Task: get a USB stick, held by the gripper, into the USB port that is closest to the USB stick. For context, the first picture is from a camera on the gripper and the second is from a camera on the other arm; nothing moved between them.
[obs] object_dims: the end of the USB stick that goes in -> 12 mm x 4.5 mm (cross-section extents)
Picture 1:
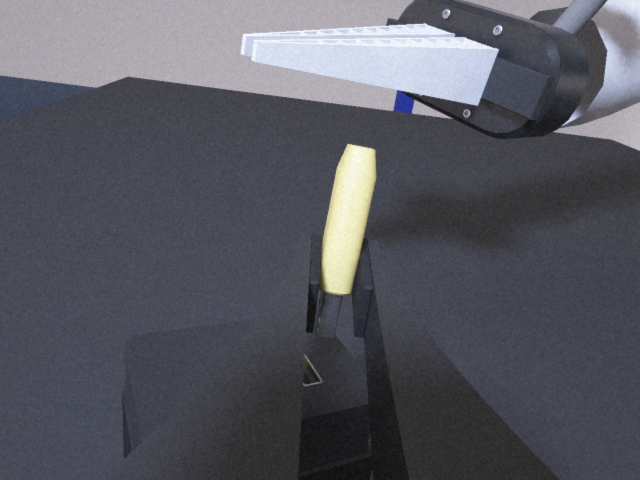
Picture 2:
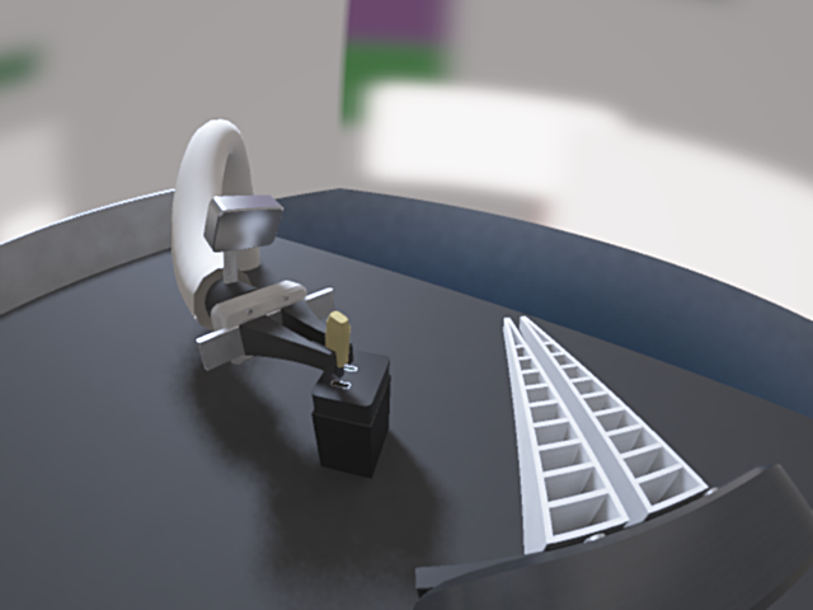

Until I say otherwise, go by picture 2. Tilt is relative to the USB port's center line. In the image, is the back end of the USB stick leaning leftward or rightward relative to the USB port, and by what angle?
Rightward, 5°
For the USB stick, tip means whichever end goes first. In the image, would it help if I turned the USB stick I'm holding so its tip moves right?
Yes
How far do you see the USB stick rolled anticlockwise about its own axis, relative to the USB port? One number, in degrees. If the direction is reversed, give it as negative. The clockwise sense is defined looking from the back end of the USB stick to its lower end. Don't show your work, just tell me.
-26
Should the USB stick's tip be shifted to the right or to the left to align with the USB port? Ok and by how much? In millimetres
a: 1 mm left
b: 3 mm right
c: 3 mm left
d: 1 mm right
b
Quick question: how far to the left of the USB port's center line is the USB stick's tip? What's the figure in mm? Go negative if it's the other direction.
3
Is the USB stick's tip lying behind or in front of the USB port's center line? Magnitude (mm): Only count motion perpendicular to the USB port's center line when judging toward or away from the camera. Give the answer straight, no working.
3 mm in front
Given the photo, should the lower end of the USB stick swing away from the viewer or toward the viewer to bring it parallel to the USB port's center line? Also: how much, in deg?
10° toward
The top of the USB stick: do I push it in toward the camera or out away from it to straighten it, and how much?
Out away from the camera, 10 degrees
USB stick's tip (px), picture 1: [323, 328]
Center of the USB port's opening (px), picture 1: [303, 368]
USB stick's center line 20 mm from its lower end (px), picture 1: [339, 254]
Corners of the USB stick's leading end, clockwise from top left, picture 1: [314, 318], [331, 321], [333, 339], [315, 336]
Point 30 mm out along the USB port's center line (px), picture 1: [318, 269]
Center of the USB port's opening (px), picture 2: [340, 384]
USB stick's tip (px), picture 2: [335, 372]
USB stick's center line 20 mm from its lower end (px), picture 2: [336, 350]
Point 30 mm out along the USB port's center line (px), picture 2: [338, 348]
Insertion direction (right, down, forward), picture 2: [-0.06, 0.89, 0.45]
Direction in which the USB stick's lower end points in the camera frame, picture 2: [-0.17, 0.80, 0.58]
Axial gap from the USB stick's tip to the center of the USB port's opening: 13 mm
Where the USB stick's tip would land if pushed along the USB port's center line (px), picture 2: [336, 387]
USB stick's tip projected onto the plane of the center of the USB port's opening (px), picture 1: [317, 369]
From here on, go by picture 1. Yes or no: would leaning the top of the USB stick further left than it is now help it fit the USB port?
yes
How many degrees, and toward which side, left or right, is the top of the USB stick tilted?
2 degrees, right
